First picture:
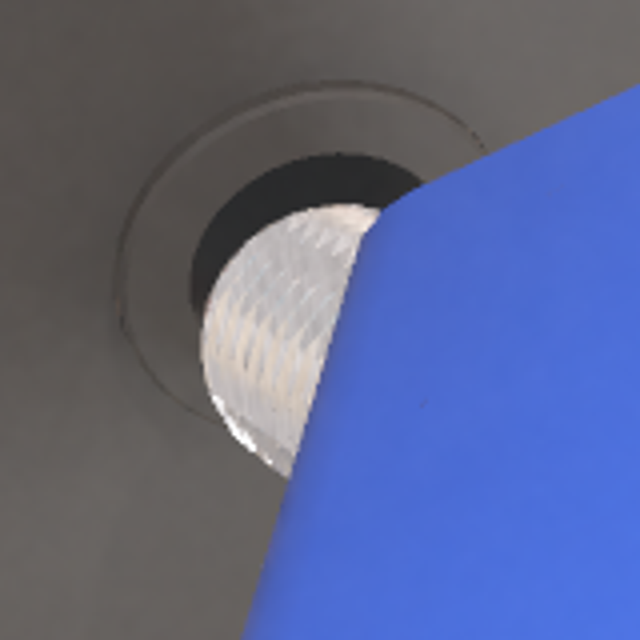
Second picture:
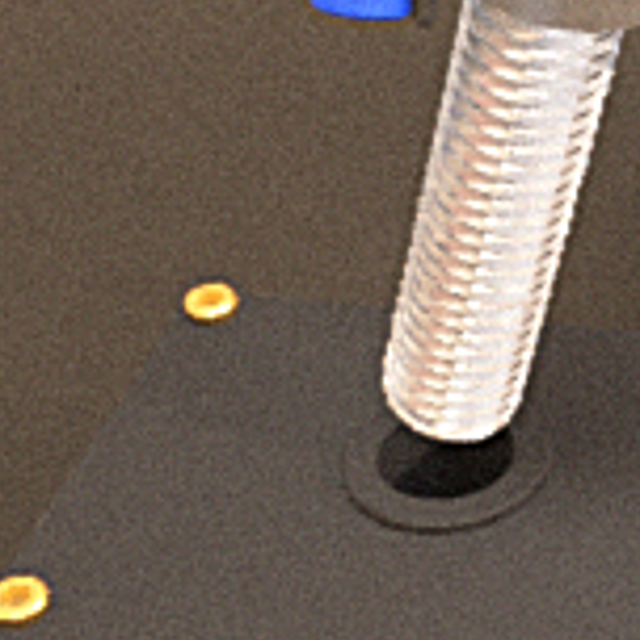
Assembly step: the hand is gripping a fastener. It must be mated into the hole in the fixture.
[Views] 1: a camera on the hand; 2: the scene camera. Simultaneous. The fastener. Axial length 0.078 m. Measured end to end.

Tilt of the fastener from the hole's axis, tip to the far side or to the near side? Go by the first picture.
far side
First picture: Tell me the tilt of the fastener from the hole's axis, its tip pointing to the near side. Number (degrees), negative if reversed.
-15
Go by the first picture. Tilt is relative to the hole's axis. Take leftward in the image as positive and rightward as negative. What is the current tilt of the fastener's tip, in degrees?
11°
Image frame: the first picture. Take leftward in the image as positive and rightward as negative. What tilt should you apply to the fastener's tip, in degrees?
-11°
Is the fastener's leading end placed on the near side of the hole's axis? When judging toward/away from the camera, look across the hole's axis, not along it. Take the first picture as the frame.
yes
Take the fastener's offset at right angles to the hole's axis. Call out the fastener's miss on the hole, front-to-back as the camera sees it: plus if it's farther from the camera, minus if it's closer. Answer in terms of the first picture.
-1.3 mm
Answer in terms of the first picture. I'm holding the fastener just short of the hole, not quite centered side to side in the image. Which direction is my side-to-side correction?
Rightward.
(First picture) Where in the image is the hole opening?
(325, 271)
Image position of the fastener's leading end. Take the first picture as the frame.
(329, 334)
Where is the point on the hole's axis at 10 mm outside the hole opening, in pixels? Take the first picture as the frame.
(368, 355)
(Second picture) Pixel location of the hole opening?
(446, 453)
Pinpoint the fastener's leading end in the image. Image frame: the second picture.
(449, 390)
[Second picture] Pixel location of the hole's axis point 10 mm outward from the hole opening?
(436, 386)
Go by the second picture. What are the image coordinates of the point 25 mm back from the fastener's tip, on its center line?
(487, 241)
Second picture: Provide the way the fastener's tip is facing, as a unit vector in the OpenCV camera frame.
[-0.22, 0.69, 0.69]
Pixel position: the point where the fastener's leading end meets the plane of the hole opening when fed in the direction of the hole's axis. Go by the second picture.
(457, 445)
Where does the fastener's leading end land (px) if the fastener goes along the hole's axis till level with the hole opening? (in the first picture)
(295, 266)
